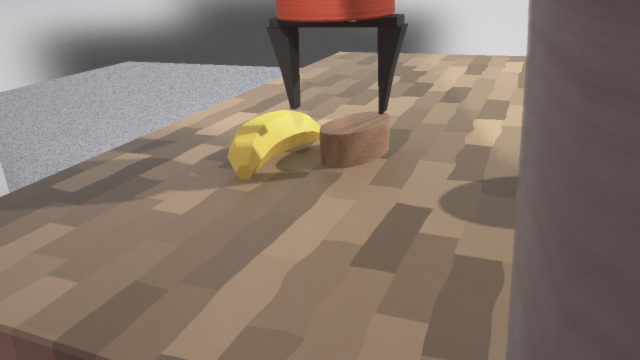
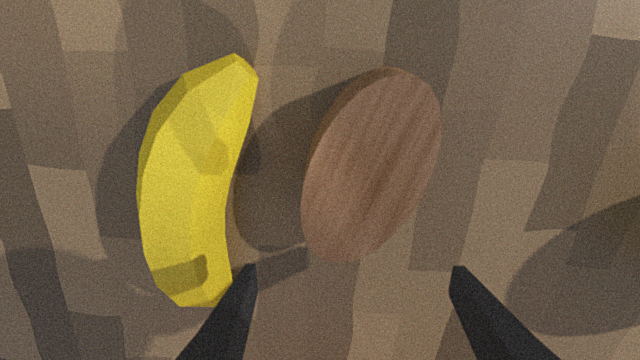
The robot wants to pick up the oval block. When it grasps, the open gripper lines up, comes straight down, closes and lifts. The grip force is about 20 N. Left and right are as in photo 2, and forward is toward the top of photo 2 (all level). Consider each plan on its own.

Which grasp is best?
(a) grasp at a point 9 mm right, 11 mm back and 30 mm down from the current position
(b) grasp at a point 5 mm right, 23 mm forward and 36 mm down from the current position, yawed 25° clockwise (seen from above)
(b)

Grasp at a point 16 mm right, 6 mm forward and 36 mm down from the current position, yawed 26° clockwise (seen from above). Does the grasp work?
No

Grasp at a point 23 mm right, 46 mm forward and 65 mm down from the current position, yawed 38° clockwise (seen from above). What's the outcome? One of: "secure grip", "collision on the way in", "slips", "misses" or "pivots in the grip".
collision on the way in

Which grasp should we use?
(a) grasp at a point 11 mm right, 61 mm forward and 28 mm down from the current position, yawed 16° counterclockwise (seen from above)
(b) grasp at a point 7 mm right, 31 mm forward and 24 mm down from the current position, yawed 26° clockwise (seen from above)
(b)

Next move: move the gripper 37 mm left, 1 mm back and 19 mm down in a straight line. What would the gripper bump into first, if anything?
The banana

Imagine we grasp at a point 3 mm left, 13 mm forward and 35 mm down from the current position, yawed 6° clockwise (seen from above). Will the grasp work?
Yes.

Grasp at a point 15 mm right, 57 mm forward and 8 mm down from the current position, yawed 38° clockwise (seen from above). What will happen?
The fingers miss it, and close on air.

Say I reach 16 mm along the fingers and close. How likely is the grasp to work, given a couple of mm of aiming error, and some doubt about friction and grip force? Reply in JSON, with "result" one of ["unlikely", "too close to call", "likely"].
{"result": "too close to call"}

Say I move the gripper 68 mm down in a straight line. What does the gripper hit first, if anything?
The table

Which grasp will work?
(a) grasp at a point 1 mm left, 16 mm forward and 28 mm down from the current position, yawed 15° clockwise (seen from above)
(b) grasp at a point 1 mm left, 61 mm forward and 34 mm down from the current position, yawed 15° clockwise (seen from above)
(a)
